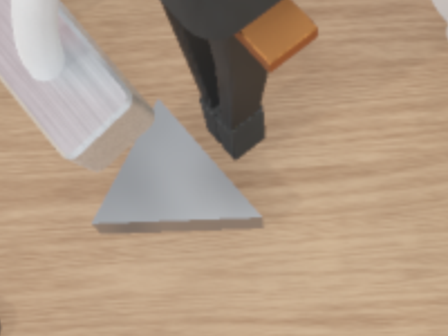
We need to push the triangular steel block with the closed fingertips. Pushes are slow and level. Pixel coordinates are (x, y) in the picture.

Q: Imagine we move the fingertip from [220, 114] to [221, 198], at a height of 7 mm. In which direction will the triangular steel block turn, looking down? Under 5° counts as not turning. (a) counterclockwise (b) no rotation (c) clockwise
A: c
